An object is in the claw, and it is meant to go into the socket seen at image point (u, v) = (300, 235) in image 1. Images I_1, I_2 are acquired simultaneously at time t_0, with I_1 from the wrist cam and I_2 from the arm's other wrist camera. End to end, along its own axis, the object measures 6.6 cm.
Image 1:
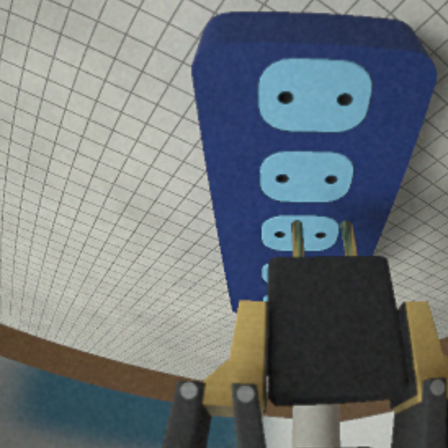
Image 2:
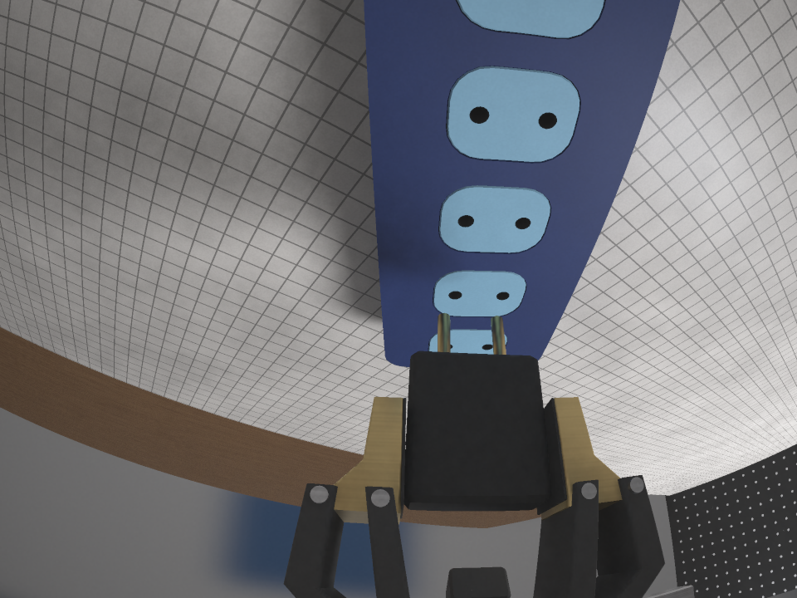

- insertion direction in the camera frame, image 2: [0.02, -0.79, 0.61]
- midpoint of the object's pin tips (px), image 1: (321, 222)
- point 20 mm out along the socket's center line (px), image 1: (301, 272)
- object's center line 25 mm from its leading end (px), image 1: (328, 281)
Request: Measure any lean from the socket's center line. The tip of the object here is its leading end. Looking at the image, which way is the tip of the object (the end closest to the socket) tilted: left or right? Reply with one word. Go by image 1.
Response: left
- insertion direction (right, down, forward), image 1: [0.02, -0.79, 0.61]
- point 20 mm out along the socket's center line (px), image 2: (503, 268)
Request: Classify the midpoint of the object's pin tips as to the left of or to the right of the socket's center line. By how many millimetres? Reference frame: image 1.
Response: 9.2 mm right
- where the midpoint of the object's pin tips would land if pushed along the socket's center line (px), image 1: (319, 191)
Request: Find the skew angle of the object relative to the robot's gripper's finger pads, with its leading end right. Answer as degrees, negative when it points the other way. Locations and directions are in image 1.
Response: -1.7
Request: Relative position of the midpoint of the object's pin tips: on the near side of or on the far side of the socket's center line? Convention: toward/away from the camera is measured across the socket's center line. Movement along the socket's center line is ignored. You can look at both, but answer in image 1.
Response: near side
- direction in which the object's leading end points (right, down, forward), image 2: [0.05, -0.79, 0.61]
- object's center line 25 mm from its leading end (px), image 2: (473, 380)
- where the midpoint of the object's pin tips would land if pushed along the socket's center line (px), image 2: (467, 283)
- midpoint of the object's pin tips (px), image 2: (470, 317)
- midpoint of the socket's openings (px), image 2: (494, 222)
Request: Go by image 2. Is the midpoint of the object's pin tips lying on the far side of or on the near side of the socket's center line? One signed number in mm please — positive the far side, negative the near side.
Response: 29.0
